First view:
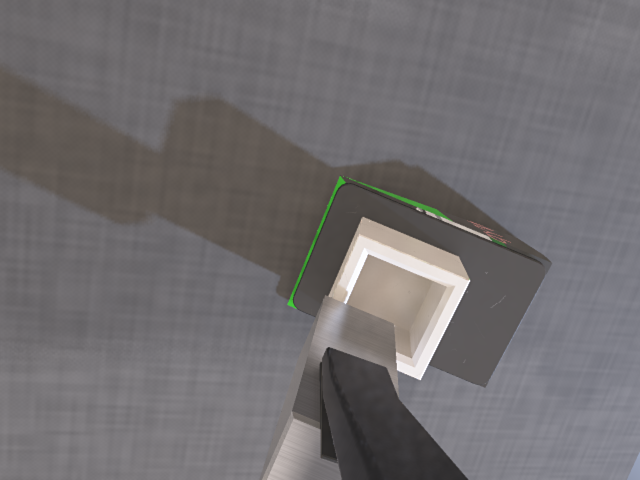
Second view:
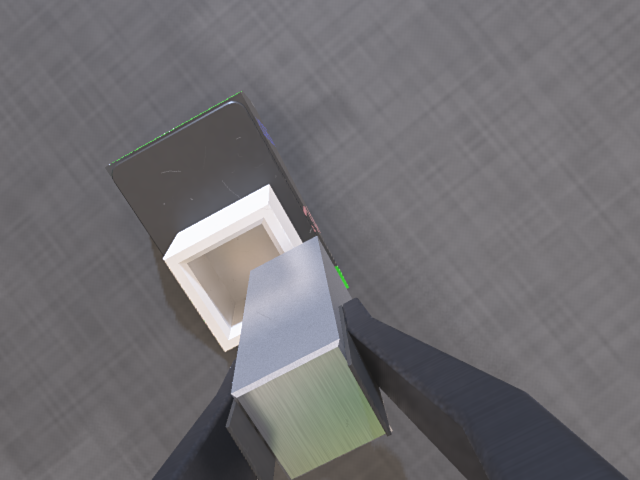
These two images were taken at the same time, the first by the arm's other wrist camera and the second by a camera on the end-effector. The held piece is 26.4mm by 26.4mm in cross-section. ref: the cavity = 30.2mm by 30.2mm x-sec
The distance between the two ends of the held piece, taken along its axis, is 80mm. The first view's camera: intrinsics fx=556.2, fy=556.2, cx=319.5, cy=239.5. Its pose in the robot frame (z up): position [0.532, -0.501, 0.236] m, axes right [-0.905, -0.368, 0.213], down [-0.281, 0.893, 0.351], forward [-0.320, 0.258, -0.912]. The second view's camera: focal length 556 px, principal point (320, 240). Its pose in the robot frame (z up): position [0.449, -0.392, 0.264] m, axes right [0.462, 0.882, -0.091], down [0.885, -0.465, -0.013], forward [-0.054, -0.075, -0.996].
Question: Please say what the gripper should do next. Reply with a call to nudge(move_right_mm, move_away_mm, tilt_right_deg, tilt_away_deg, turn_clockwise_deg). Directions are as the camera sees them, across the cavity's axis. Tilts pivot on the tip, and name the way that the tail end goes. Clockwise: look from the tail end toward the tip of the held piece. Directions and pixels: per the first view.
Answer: nudge(15.0, -12.9, -1, 0, 0)
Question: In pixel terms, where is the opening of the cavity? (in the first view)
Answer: (390, 309)
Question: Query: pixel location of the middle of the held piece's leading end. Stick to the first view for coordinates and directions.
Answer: (345, 339)
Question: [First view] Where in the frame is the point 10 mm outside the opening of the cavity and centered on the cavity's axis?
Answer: (390, 319)
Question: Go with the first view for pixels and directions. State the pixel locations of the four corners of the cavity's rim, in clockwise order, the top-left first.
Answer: (367, 255), (447, 288), (412, 361), (335, 328)
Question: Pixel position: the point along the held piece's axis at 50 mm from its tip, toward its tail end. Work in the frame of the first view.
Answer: (334, 413)
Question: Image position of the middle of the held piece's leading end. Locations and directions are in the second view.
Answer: (301, 283)
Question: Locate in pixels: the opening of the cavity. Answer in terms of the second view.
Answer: (245, 280)
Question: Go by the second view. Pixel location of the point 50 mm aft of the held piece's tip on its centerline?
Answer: (307, 350)
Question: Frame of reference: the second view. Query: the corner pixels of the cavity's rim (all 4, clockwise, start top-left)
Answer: (185, 265), (261, 224), (303, 295), (230, 333)
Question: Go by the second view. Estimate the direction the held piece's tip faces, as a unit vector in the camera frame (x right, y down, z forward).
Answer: [-0.07, -0.29, 0.96]
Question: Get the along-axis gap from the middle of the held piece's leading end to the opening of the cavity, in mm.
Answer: 1 mm
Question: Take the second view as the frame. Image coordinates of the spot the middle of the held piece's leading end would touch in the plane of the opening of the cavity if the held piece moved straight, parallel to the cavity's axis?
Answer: (301, 281)
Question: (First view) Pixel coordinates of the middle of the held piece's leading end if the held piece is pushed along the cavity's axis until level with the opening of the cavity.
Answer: (345, 338)
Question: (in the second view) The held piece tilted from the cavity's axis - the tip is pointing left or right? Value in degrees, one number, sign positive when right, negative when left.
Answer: 1
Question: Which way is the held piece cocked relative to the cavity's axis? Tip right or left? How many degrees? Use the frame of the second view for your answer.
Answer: Right, 1°
